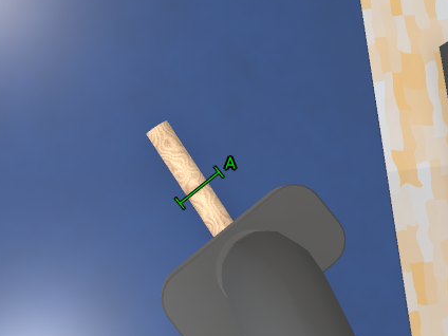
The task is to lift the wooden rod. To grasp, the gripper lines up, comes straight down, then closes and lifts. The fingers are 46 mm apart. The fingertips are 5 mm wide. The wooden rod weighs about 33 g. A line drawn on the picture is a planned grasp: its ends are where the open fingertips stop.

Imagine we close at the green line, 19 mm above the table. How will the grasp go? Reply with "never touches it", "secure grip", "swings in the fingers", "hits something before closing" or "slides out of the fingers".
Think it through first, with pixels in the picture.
Open fingertips: (179, 203) and (219, 172)
Way in: clear.
The fingers overlap it by 4 mm from their tips.
They meet a corner or a slope.
That's too steep for friction to hold.
Answer: slides out of the fingers
